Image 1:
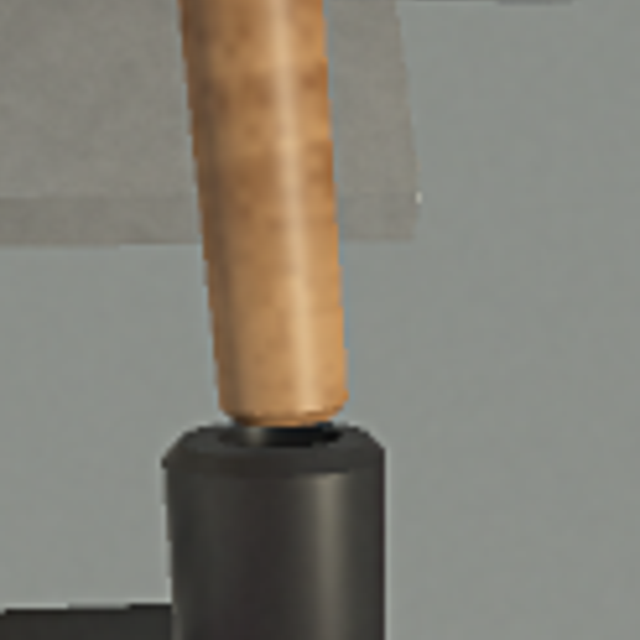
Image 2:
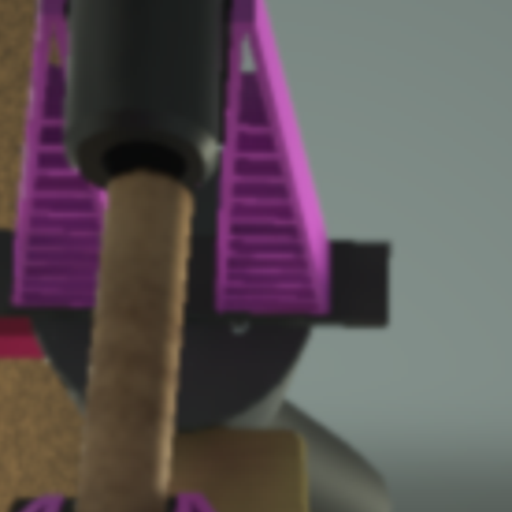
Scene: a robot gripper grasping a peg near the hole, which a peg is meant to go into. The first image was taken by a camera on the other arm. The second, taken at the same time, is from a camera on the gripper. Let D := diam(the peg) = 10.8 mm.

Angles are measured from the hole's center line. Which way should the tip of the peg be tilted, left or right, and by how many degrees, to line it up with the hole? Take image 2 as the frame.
Left, 3 degrees
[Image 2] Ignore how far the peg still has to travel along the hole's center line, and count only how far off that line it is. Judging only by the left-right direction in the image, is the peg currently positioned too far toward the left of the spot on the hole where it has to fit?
No
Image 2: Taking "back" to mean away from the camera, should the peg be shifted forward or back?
forward
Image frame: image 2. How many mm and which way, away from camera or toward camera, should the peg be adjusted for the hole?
2 mm toward the camera.
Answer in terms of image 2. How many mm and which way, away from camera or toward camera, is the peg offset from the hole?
2 mm away from the camera.
